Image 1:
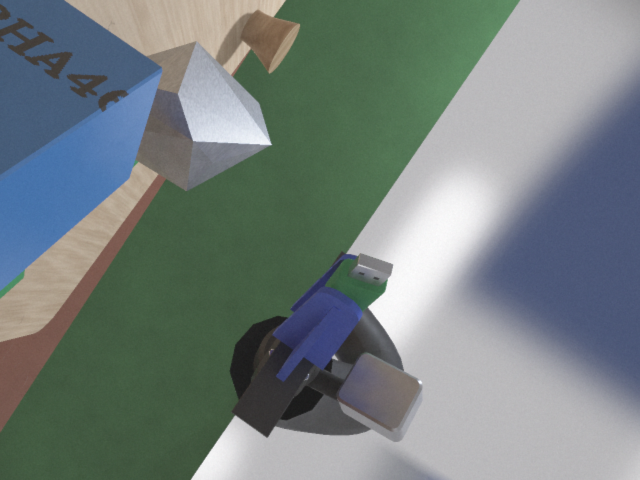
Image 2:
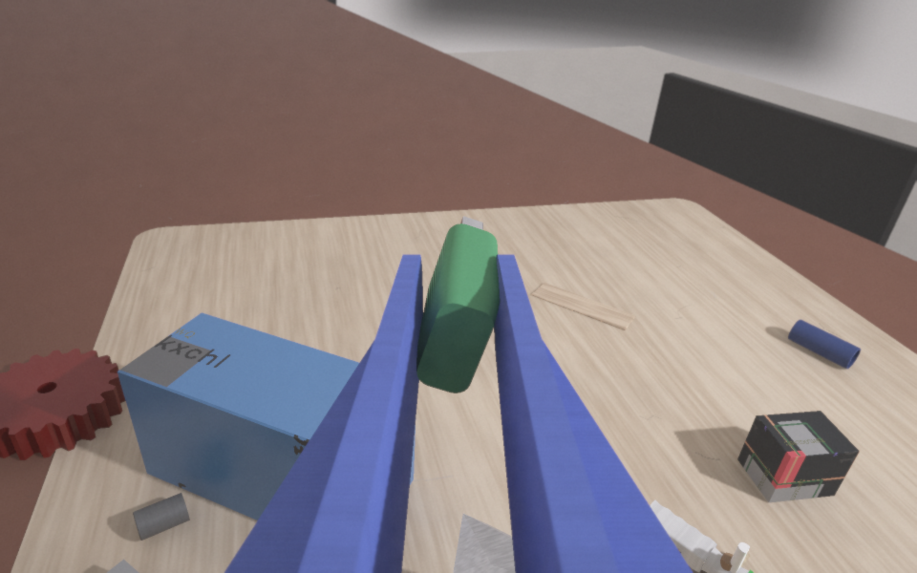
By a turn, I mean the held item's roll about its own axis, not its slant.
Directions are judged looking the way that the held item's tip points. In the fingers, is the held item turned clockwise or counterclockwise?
clockwise
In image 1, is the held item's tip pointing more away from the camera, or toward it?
toward
